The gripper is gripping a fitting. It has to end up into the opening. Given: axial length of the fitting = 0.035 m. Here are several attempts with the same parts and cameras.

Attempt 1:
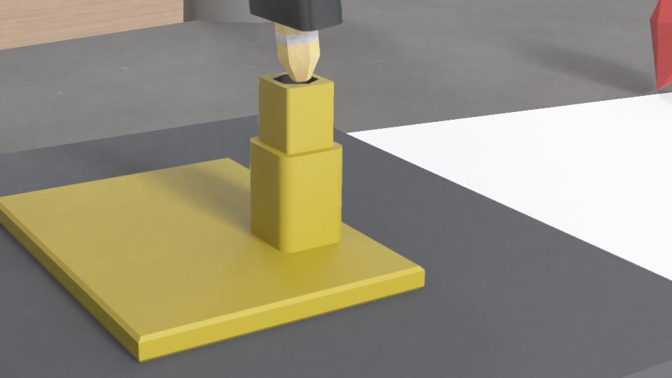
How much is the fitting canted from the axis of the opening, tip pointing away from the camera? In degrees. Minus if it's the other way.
4
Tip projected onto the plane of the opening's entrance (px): (301, 86)
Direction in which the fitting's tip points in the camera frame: [0.08, 0.91, 0.40]

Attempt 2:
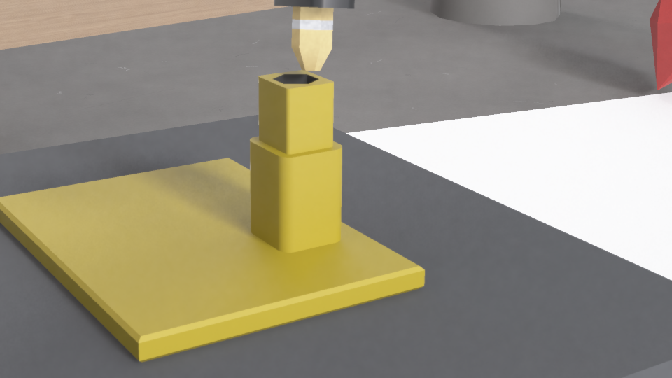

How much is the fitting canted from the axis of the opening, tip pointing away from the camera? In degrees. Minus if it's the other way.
-10
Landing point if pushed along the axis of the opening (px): (310, 80)
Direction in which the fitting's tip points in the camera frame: [-0.04, 0.99, 0.16]

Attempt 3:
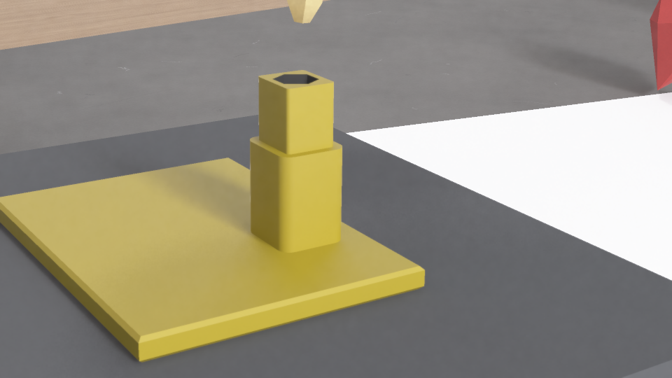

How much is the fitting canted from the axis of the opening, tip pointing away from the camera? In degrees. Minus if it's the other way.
3
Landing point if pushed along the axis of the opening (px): (301, 75)
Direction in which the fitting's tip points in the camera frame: [-0.10, 0.92, 0.38]

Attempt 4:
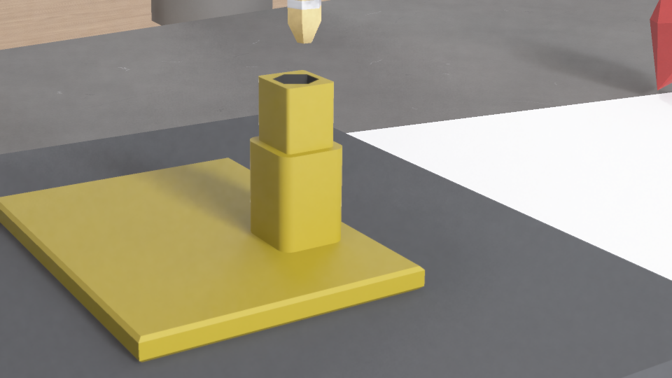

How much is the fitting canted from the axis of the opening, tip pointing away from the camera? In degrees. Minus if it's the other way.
1
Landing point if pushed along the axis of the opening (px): (304, 47)
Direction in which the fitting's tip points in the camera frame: [0.00, 0.94, 0.34]

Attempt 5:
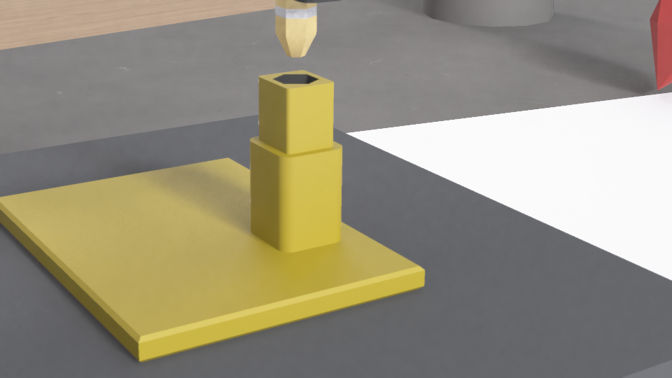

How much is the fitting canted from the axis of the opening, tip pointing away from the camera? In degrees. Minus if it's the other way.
0
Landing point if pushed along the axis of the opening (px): (295, 79)
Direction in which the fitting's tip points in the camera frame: [-0.01, 0.94, 0.33]

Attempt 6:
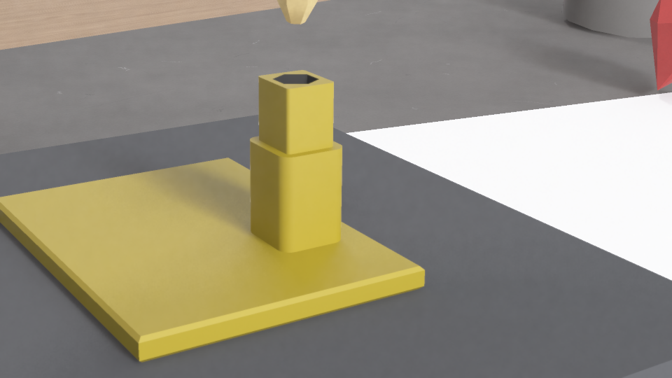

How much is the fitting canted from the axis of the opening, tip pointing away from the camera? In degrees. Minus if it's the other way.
5
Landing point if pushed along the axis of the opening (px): (295, 78)
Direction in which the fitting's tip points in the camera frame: [-0.06, 0.91, 0.41]

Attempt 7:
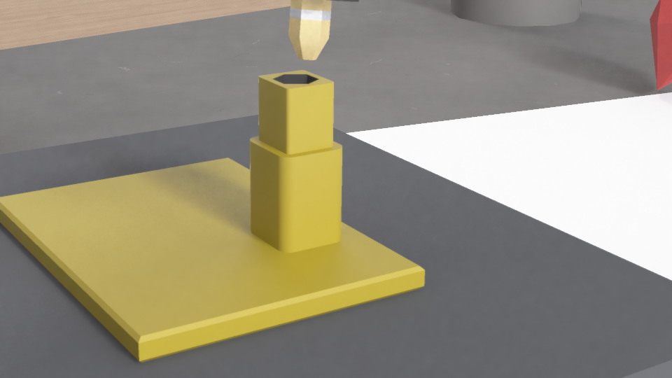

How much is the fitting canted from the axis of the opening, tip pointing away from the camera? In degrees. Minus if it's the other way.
-7
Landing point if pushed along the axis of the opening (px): (306, 77)
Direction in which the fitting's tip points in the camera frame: [-0.08, 0.98, 0.20]

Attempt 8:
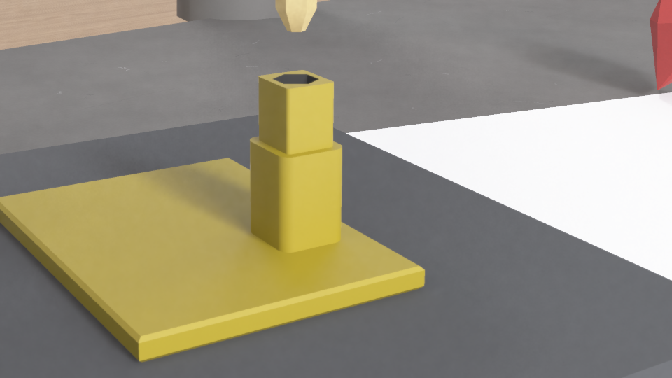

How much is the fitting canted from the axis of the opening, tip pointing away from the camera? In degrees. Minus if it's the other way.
0
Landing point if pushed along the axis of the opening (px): (296, 79)
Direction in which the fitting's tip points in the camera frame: [-0.01, 0.95, 0.33]
